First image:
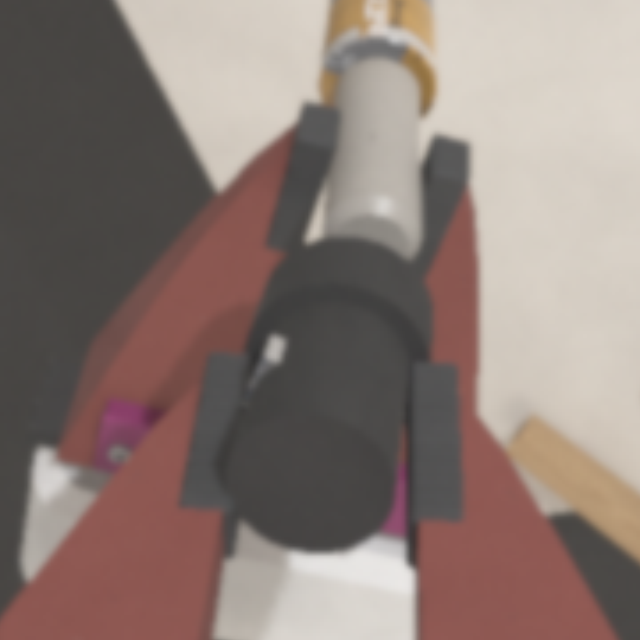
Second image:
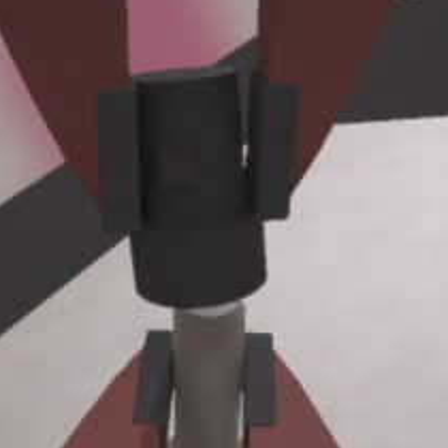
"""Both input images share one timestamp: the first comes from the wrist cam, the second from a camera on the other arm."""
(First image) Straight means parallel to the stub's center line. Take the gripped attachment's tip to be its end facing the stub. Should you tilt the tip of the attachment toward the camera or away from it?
toward
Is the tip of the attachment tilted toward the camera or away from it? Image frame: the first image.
away
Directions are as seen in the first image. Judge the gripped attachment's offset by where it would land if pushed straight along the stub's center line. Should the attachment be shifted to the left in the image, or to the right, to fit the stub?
It should be shifted to the right.
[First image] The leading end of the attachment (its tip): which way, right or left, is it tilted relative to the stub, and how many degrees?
Right, 4°
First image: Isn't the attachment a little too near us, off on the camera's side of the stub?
No
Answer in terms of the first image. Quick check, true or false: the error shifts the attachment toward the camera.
False
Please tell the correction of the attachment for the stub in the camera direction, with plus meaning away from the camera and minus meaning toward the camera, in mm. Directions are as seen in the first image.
-5.7 mm
